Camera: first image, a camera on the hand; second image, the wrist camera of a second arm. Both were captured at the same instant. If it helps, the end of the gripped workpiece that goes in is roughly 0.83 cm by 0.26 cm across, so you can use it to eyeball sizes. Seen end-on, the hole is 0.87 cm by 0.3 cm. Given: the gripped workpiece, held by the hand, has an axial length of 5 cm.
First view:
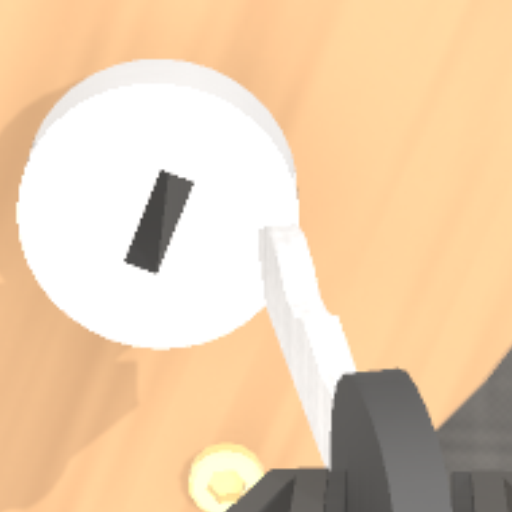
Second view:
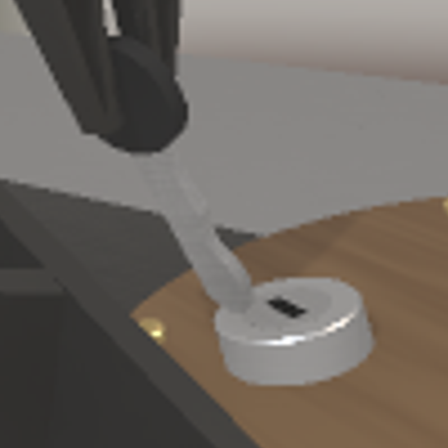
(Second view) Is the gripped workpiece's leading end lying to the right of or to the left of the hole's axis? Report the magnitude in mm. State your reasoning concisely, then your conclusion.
Leading end at (242, 308), hole at (285, 307)
Gap along the axis ≈ 4.5 mm
Pushed straight in, it lands at (250, 334)
Its miss has a component of 41.5 px to the left
Scale that way ≈ 6.51 px/mm
Offset = 41.5 / 6.51 = 6.4 mm
Answer: left, 6.4 mm
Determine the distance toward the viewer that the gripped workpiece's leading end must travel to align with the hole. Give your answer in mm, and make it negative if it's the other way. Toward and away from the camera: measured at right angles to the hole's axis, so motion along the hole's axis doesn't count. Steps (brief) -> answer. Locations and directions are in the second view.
The second view: leading end at (242, 308), hole at (285, 307)
The first view: leading end at (274, 240), hole at (158, 222)
Let g be the gap along the axis, d the offset away from the second view's camera, and s the offset to the right in the second view
s ≈ -6.4 mm
In the second view it looks 1.2 mm out along the axis: 0.91 g + 0.42 d + 0.01 s = 1.2
In the first view it looks 9.3 mm across the axis (right is positive): -0.63 d - 0.78 s = 9.3
Solving: g = 4.5 mm, d = -6.8 mm
Answer: -6.8
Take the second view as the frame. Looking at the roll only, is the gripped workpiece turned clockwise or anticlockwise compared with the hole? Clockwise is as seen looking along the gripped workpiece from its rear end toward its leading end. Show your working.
Across its leading end, its midline runs from (238, 313) to (247, 303)
Matched to the hole, that would run from (236, 312) to (249, 304)
So it's rolled about 23° anticlockwise
Answer: anticlockwise
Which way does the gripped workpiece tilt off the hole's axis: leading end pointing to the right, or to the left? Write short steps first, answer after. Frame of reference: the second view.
Leading end at (242, 308)
30 mm back along its center line: (154, 148)
If it were straight, that would be at (192, 132)
The difference has a component of 41.0 px to the left
At about 6.62 px/mm, that's 41.0 / 6.62 = 6.2 mm
Its rear end leans asin(6.2 / 30) = 12° that way, so its leading end points to the right
Answer: right
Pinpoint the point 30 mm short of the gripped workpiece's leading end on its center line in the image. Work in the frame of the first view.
(355, 445)
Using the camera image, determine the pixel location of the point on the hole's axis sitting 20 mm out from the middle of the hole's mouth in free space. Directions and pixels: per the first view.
(147, 317)
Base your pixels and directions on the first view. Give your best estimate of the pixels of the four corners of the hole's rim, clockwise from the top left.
(160, 168), (194, 181), (157, 274), (123, 262)
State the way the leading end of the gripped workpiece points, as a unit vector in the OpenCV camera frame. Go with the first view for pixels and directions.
[-0.22, -0.55, 0.80]
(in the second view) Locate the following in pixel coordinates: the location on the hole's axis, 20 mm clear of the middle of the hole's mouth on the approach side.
(253, 193)
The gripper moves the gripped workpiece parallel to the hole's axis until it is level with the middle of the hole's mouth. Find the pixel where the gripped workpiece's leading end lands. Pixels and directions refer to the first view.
(273, 221)
